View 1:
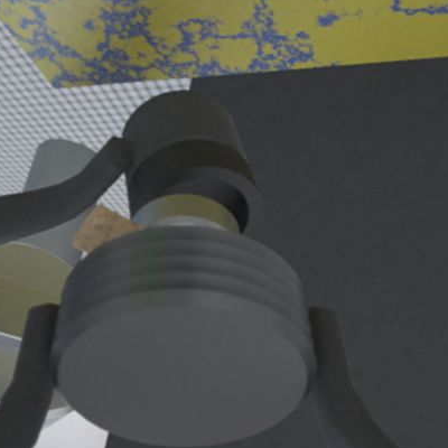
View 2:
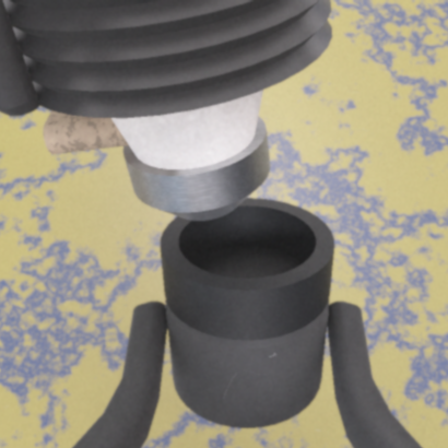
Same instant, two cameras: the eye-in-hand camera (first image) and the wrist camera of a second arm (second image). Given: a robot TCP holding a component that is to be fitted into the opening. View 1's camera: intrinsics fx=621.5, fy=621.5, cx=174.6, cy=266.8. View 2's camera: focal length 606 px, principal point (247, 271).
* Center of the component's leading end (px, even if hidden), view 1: (183, 219)
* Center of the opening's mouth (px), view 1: (197, 220)
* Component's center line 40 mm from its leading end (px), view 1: (182, 363)
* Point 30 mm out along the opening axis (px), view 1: (220, 314)
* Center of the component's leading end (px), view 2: (207, 200)
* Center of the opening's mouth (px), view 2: (247, 238)
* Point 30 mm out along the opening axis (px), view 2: (247, 78)
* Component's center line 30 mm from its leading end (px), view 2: (174, 37)
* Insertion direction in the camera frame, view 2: [0.00, 0.82, 0.57]
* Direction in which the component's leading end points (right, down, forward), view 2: [0.13, 0.76, 0.64]
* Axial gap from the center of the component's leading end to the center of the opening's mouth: 6.6 mm
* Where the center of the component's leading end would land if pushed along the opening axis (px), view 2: (208, 231)
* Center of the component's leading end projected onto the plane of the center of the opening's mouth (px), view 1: (179, 201)
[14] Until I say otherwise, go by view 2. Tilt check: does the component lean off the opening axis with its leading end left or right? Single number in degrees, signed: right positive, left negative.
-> 7
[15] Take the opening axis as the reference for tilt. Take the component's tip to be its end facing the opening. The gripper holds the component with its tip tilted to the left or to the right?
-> The tip is tilted to the right.
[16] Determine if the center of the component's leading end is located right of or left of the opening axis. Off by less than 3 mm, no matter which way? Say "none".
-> Left
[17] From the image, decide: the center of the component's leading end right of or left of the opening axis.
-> Left
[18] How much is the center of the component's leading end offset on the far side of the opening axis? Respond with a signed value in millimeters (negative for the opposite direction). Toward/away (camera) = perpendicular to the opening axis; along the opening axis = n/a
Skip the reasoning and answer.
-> 3.1
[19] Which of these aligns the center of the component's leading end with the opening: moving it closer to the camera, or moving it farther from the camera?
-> Closer
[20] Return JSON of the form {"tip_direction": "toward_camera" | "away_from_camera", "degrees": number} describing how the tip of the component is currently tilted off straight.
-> {"tip_direction": "away_from_camera", "degrees": 5}
